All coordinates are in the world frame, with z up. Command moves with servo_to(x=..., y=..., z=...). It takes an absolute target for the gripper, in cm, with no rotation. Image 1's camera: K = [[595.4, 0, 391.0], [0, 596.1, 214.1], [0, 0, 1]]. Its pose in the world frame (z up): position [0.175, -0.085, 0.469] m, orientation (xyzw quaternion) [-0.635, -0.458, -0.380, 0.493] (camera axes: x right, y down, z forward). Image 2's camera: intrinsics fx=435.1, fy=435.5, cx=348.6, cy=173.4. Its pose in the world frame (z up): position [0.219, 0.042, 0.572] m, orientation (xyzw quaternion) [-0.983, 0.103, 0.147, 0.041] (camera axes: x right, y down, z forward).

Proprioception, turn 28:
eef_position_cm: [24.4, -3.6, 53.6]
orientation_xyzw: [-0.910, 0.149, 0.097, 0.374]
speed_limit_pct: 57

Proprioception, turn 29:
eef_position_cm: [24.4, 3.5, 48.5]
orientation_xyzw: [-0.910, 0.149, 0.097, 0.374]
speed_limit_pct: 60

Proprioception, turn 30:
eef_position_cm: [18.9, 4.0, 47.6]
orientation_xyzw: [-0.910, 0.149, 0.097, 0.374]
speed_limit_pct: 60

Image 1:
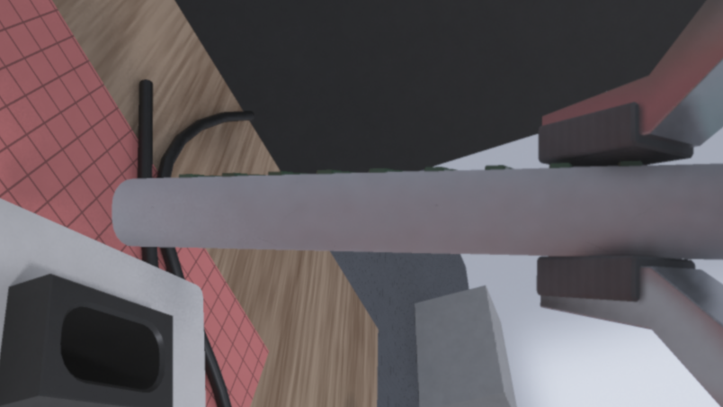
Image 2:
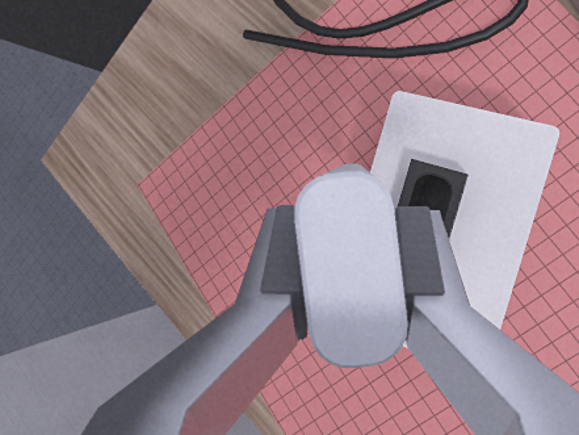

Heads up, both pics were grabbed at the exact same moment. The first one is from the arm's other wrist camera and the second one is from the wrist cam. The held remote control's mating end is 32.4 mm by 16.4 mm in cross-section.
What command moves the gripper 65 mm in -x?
servo_to(x=12.4, y=4.0, z=47.6)
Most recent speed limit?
60%
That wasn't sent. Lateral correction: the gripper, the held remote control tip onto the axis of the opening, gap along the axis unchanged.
servo_to(x=21.9, y=2.8, z=47.6)
